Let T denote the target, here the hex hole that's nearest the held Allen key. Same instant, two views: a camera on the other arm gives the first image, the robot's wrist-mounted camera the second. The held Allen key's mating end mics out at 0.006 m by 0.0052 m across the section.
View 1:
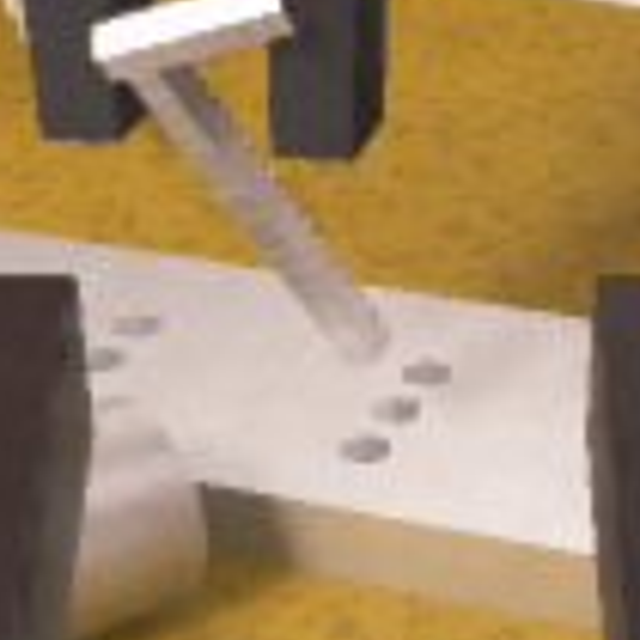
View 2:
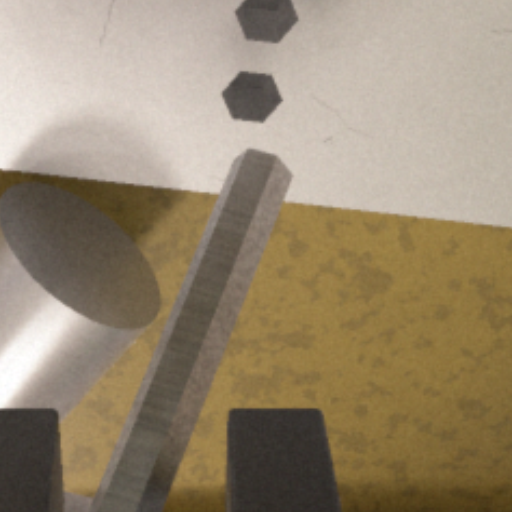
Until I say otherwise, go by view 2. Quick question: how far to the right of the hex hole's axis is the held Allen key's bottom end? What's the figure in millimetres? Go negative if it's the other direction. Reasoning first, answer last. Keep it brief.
Tip at [264, 164], hex hole at [251, 97]
Gap along the axis ≈ 12.0 mm
Pushed straight in, it lands at [259, 102]
Its miss has a component of 7.2 px right
Scale that way ≈ 9.98 px/mm
Offset = 7.2 / 9.98 = 0.7 mm
So: 0.7

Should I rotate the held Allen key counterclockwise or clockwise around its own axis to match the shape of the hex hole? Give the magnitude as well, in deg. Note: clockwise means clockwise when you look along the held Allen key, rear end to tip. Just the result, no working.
Clockwise, 8 degrees

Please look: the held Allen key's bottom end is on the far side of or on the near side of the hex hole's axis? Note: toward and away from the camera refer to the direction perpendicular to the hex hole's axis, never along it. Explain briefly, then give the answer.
View 2: tip at [264, 164], hex hole at [251, 97]
View 1: tip at [368, 347], hex hole at [365, 449]
Let g be the gap along the axis, d the offset away from view 2's camera, and s the offset to the right in view 2
s ≈ 0.7 mm
In view 2 it looks 6.3 mm out along the axis: 0.48 g + 0.88 d = 6.3
In view 1 it looks 10.1 mm out along the axis: 0.87 g - 0.48 d - 0.08 s = 10.1
Solving: g = 12.0 mm, d = 0.6 mm
So: Far side

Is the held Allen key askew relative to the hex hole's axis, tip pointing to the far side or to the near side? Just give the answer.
Near side

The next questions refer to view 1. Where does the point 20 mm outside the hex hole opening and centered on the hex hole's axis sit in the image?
[360, 272]

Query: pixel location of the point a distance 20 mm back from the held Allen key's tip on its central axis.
[273, 221]

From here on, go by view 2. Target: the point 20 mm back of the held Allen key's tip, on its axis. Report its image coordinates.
[192, 343]

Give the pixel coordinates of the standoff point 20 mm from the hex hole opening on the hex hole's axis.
[259, 205]

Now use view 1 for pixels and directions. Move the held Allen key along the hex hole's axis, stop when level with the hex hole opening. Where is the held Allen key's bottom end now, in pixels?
[371, 452]
